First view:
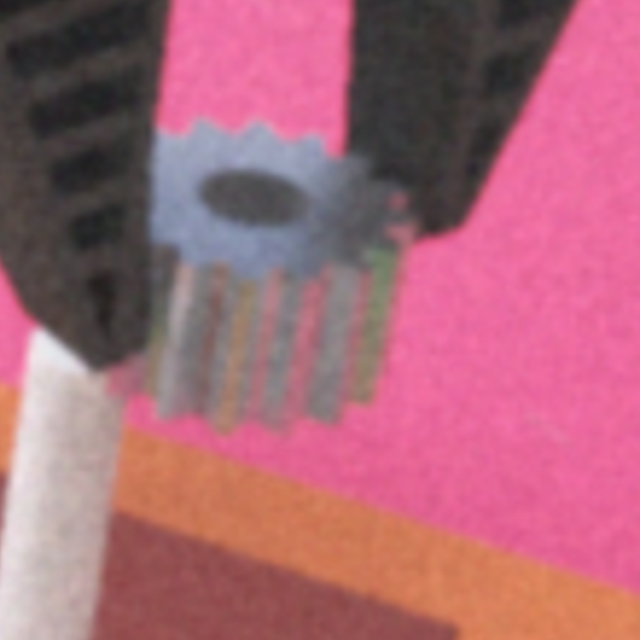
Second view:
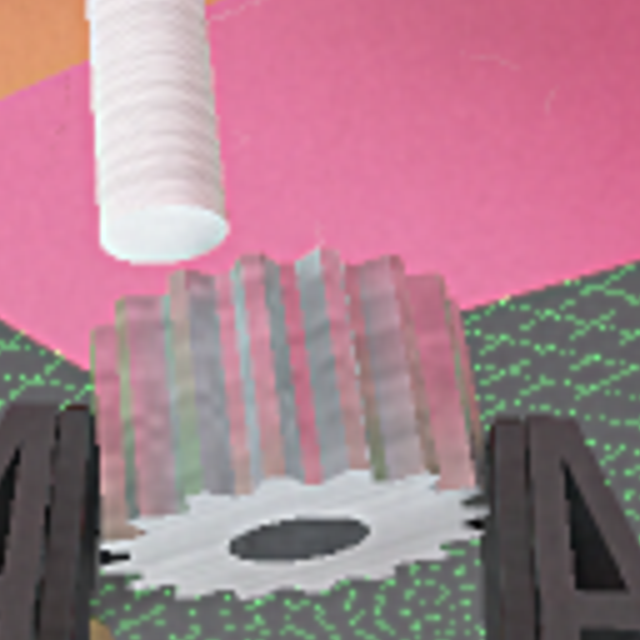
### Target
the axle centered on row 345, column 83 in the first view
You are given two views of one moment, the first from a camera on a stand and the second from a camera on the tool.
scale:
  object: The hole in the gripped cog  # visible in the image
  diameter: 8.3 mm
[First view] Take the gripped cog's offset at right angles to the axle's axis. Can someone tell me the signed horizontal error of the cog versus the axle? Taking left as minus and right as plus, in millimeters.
+10.3 mm
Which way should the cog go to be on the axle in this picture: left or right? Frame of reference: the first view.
left
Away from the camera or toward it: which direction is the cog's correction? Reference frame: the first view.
Away from the camera.
